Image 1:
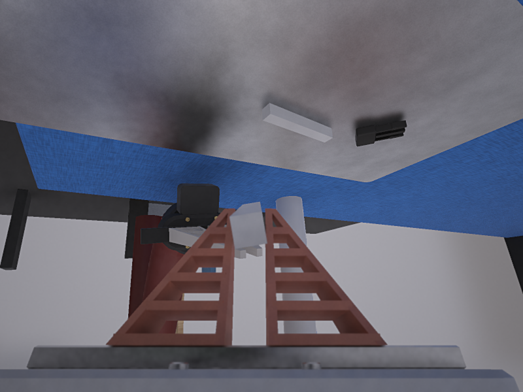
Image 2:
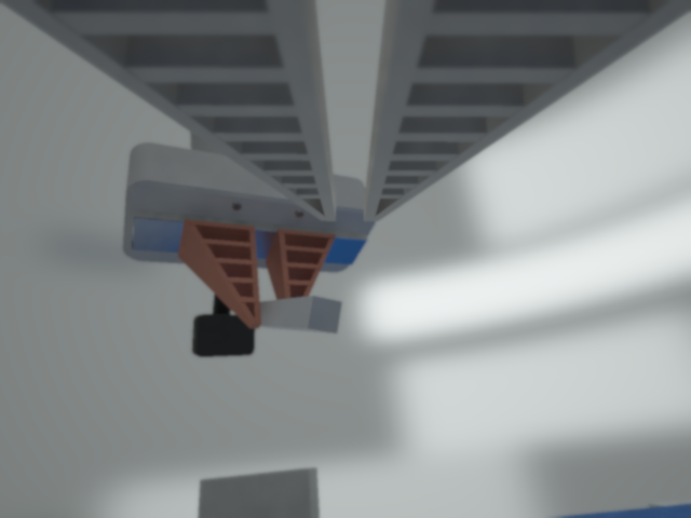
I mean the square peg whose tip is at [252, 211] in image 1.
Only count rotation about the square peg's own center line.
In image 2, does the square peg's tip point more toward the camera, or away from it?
Toward
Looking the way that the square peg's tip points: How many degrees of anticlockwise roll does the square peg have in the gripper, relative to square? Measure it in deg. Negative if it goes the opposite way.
+9.5
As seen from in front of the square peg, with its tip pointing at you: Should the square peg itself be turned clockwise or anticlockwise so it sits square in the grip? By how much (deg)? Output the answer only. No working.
9.5° anticlockwise
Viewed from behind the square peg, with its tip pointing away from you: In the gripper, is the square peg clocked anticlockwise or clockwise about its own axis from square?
Anticlockwise
